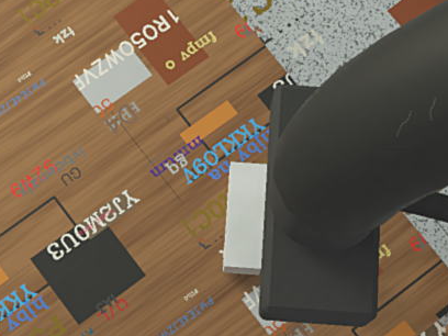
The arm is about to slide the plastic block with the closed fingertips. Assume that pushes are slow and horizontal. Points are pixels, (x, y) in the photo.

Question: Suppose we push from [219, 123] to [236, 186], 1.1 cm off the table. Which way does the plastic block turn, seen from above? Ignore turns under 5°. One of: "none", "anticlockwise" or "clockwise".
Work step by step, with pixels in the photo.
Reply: In the photo, it goes mostly down.
The center of mass is at [245, 218].
The push's line passes through the center of mass.
Pushing down, through the center of mass, slides it with almost no turn.
Answer: none
